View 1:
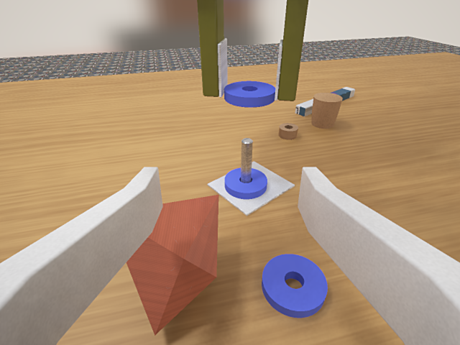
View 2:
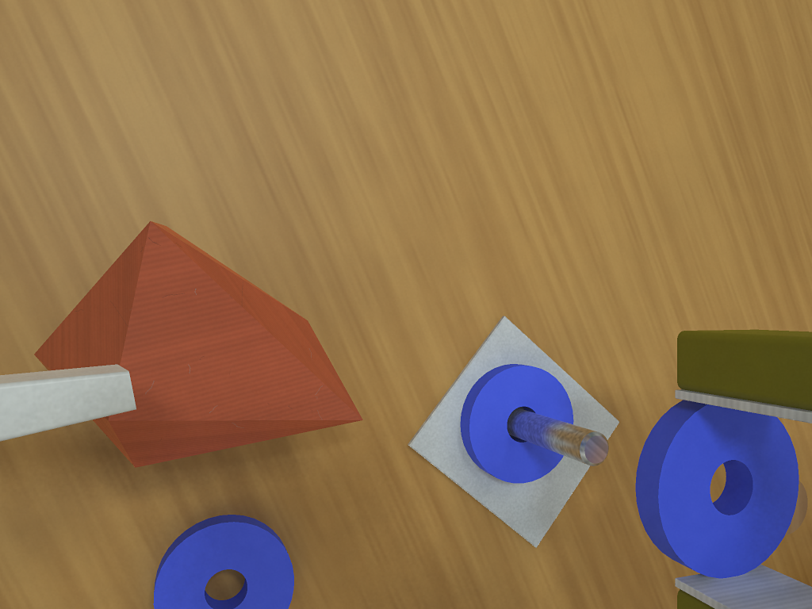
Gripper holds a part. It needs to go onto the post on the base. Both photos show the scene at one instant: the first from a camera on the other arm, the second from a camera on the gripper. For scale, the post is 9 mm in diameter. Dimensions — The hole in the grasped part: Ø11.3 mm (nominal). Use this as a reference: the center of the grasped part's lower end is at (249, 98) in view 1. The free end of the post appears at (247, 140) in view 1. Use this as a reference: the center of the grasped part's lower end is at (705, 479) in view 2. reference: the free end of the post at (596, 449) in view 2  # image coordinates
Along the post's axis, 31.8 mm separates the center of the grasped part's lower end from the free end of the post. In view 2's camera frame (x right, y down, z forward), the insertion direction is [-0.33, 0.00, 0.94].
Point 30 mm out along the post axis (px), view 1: (248, 103)
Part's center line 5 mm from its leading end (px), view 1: (249, 91)
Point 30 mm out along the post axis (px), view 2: (680, 478)
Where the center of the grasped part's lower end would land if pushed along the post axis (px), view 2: (612, 448)
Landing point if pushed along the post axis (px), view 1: (248, 137)
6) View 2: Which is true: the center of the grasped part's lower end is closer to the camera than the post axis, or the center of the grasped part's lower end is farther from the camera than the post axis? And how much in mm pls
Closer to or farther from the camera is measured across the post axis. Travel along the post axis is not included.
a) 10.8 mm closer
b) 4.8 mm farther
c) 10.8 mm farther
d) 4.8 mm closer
b
